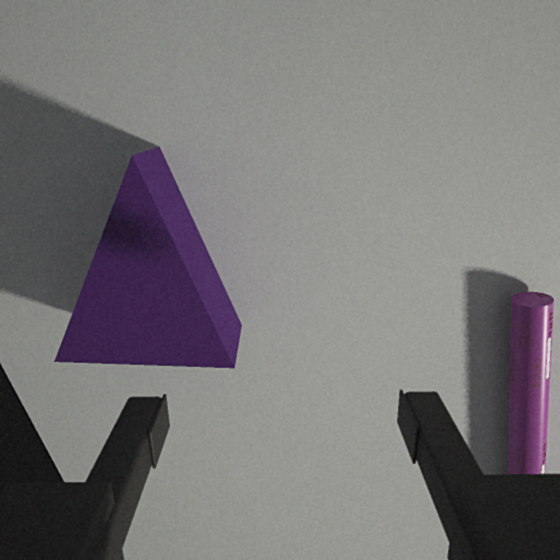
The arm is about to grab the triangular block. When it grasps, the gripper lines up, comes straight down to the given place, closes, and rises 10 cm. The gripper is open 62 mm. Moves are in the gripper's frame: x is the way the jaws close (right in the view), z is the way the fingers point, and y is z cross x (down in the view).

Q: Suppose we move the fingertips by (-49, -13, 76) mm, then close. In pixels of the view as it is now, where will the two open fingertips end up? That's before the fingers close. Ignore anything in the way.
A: (85, 276) and (235, 273)

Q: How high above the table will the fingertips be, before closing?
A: 8 mm

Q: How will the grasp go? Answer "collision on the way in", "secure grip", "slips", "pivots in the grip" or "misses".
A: secure grip
